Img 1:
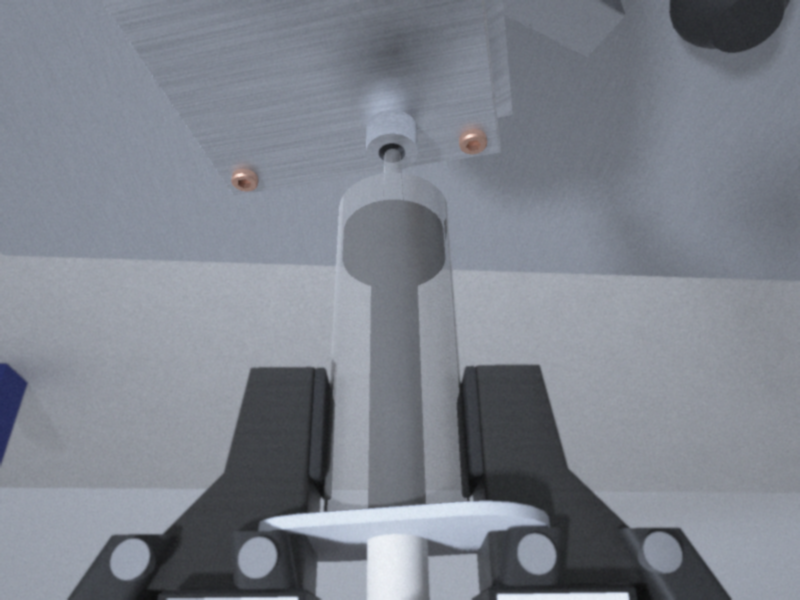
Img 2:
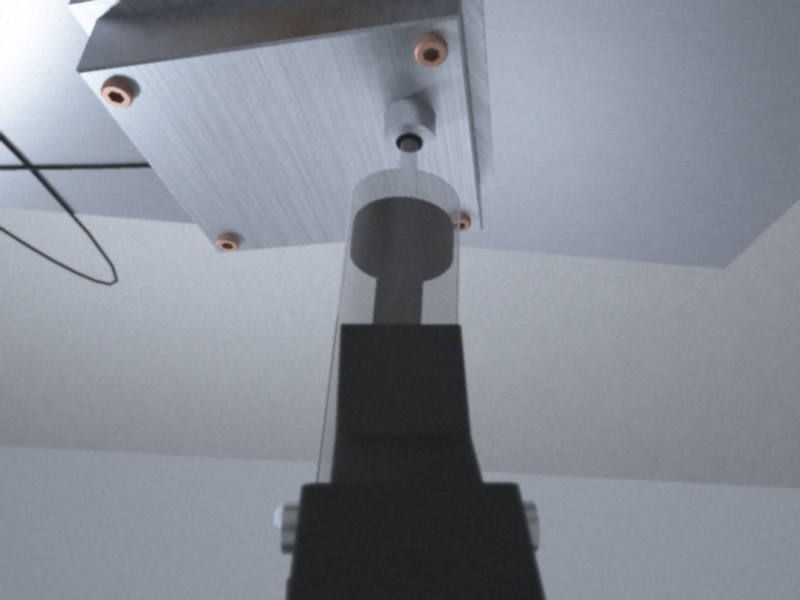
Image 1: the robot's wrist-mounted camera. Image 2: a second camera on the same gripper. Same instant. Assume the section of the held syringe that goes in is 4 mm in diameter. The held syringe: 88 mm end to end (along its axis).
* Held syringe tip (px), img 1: (392, 155)
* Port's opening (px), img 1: (391, 153)
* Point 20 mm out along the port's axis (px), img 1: (392, 233)
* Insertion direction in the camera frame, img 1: [-0.01, -0.85, 0.52]
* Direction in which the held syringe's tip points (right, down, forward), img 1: [-0.02, -0.83, 0.55]
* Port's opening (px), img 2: (409, 143)
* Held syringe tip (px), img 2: (409, 144)
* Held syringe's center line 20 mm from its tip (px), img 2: (403, 228)
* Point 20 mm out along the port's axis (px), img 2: (407, 226)
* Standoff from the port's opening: 1 mm
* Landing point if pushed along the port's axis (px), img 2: (409, 142)
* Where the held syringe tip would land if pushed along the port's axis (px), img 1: (392, 153)

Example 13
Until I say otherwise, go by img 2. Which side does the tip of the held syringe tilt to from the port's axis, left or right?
Right
